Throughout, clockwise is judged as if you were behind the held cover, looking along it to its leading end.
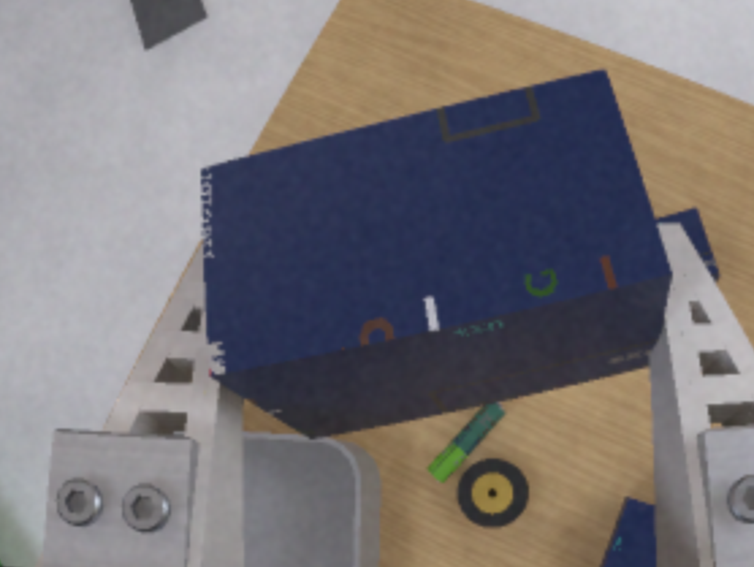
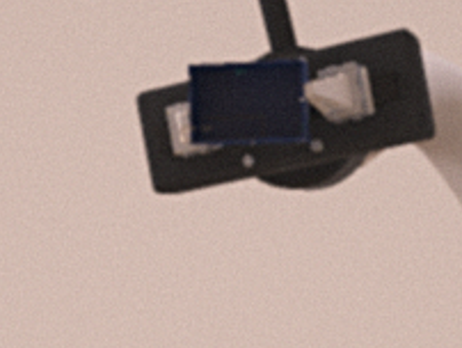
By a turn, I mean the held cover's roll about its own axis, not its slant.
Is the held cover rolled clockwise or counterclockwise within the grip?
counterclockwise
